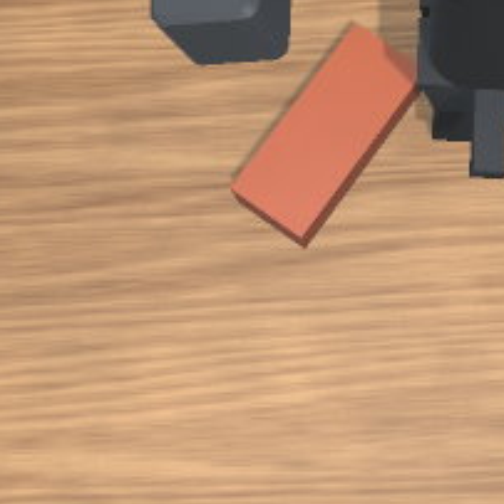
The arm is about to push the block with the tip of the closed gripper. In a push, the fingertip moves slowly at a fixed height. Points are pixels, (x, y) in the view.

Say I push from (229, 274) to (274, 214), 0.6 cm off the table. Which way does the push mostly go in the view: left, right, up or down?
up

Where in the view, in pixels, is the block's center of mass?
(330, 136)

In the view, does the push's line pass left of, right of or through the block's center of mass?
Through it

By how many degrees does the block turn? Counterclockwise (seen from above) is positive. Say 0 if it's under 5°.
0
